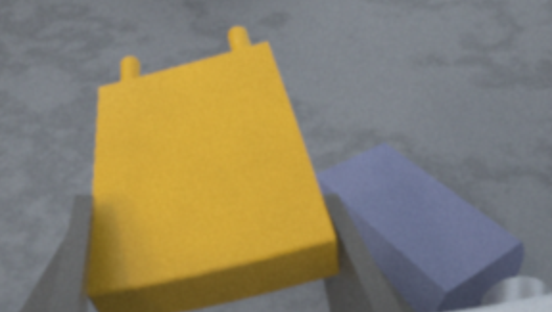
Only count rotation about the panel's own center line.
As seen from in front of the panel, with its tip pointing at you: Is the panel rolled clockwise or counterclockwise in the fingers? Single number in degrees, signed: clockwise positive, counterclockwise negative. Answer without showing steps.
+18
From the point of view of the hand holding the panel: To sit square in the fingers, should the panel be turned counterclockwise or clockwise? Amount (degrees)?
clockwise, 18°
